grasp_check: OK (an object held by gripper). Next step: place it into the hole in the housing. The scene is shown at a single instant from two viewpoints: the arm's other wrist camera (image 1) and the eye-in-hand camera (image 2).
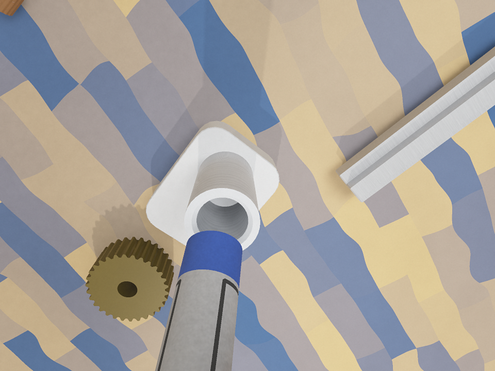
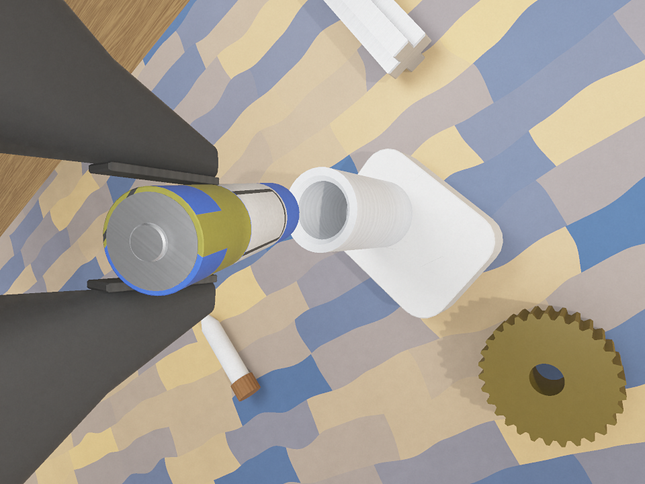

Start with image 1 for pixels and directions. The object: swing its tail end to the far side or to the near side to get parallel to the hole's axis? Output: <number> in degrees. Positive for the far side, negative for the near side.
-21

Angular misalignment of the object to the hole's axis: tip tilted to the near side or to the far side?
Near side

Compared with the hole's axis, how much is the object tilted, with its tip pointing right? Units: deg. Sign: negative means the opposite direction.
4

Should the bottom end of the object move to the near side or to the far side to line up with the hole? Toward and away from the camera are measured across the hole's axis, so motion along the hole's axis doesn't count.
Far side

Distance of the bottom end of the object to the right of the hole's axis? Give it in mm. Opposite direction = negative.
-2.0

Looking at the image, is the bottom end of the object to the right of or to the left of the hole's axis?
Left
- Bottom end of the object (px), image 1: (214, 247)
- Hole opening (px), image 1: (222, 223)
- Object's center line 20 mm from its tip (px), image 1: (204, 305)
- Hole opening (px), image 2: (319, 210)
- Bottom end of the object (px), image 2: (270, 212)
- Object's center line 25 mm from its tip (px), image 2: (240, 220)
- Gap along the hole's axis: 23.0 mm
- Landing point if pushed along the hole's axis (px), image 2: (311, 214)
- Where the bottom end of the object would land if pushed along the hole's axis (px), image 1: (217, 216)
